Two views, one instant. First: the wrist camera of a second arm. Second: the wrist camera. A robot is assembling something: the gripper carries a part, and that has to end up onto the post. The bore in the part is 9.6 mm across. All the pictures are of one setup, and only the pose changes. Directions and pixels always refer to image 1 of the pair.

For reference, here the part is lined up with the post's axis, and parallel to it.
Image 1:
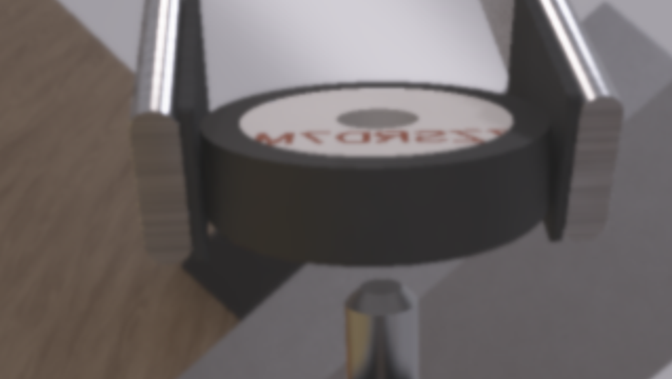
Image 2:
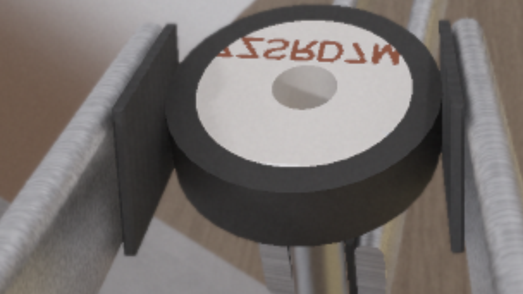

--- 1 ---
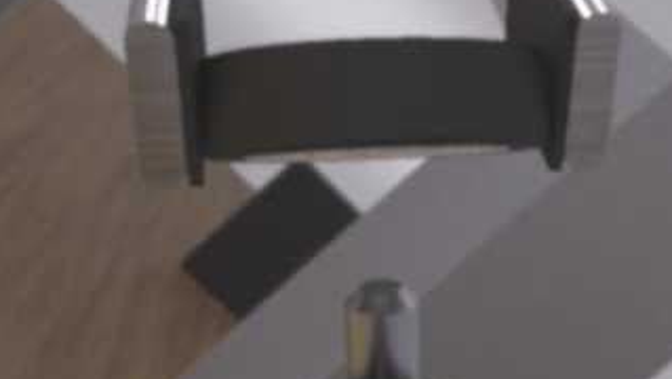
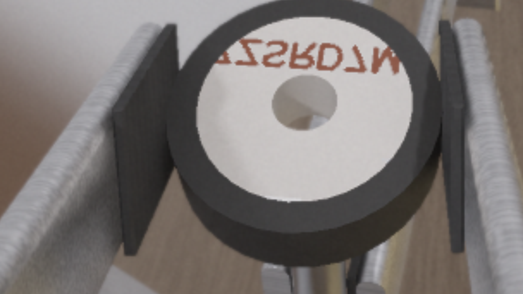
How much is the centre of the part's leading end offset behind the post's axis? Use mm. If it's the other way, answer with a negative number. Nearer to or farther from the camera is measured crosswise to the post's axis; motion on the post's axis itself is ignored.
-0.1
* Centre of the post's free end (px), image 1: (381, 286)
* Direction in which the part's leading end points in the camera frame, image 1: [0.04, 1.00, 0.03]

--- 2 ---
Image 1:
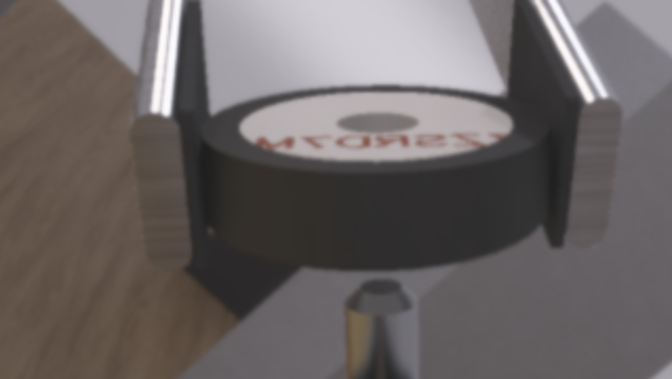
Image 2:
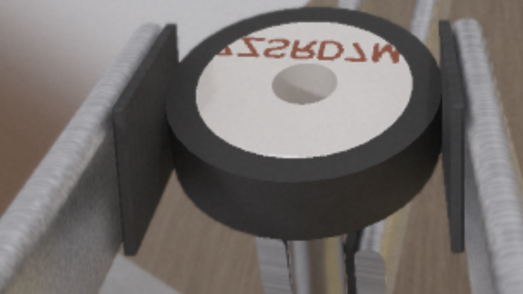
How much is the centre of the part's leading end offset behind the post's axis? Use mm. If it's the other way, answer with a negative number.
0.0
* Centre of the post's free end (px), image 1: (381, 286)
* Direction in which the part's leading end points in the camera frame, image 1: [-0.01, 0.94, 0.33]

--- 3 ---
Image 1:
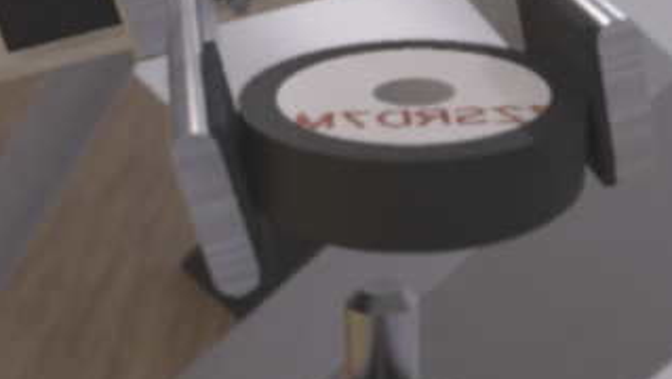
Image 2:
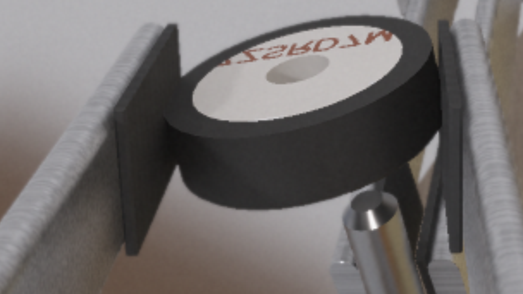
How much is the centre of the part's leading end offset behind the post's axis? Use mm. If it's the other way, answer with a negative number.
1.2
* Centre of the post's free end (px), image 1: (381, 286)
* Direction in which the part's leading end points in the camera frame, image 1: [-0.01, 0.89, 0.45]

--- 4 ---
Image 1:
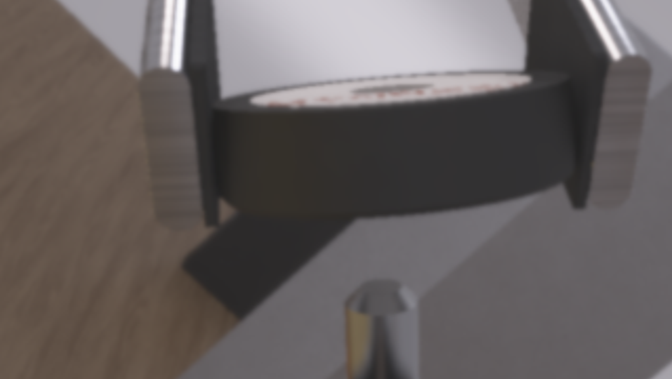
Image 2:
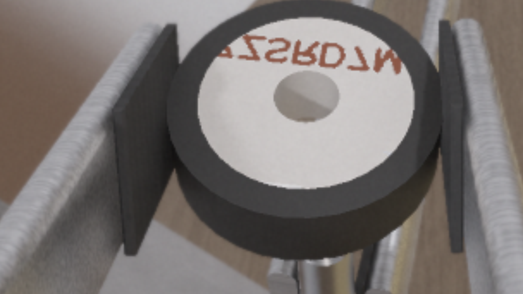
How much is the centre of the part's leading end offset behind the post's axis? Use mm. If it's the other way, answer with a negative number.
-4.7
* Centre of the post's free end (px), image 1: (381, 286)
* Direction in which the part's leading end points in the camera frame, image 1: [0.07, 0.98, 0.20]
